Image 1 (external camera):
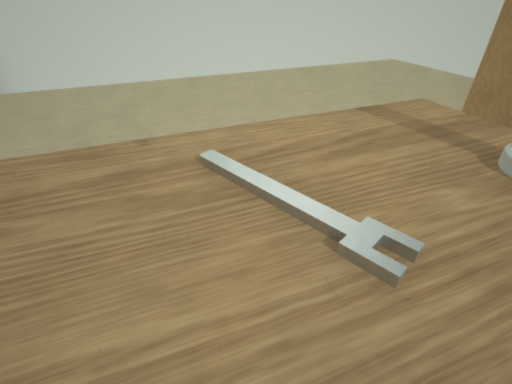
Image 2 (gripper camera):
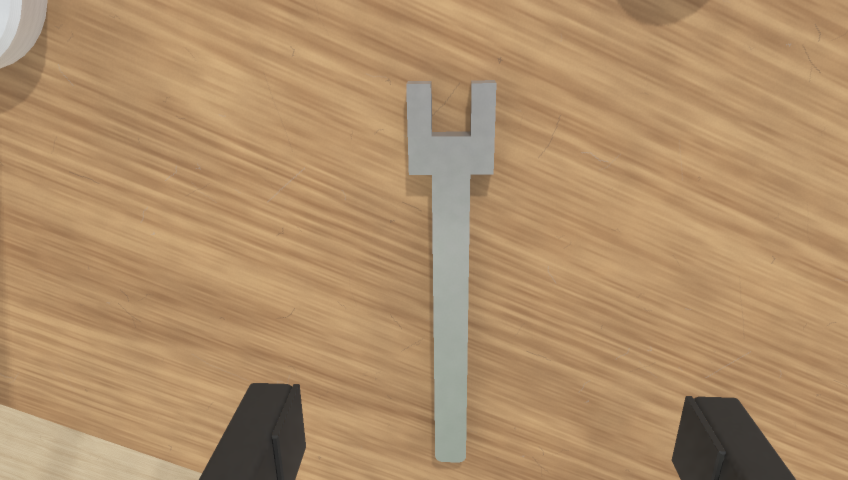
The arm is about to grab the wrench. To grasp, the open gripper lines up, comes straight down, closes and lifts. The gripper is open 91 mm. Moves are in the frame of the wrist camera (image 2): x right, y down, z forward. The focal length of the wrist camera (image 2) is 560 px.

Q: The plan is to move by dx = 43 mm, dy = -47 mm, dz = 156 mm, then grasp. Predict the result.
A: A finger hits the wrench on the way in.

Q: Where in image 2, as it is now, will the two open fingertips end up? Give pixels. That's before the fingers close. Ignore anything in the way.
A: (449, 234) and (624, 237)
